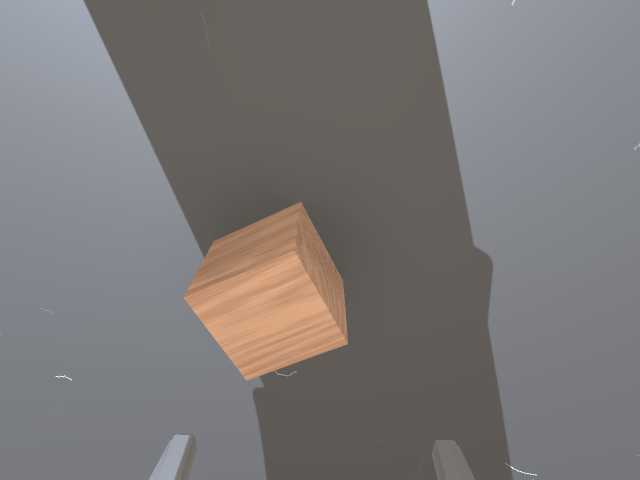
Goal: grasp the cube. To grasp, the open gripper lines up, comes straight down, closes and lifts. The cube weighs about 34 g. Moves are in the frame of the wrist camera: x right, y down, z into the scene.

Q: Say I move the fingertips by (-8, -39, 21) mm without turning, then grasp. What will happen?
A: It's held firmly, and lifts cleanly.

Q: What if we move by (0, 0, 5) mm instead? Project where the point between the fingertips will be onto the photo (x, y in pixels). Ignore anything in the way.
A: (314, 437)

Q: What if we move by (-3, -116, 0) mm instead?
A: (305, 70)

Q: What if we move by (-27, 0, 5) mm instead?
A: (231, 436)
